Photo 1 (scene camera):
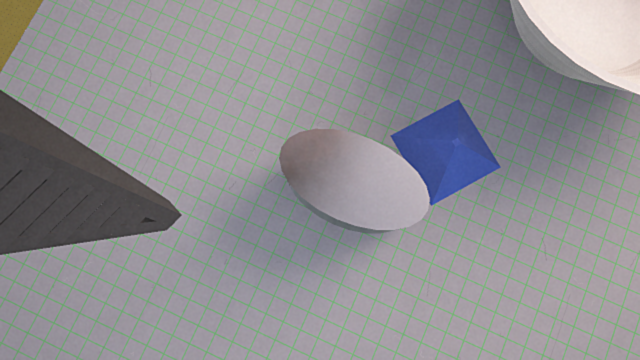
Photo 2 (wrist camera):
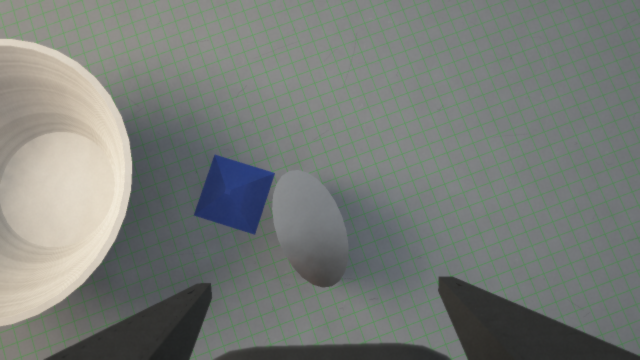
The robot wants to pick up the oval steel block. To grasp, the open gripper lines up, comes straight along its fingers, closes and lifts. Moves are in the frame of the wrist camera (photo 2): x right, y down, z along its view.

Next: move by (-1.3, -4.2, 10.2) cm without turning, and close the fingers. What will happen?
It slips out of the fingers as they lift.

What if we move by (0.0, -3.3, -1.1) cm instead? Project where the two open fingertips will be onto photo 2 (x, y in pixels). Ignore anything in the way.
(202, 190) and (448, 183)

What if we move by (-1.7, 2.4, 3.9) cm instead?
(195, 321) and (371, 316)

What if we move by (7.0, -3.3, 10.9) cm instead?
(376, 185) and (502, 181)

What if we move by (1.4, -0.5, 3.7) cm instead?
(268, 253) and (446, 248)
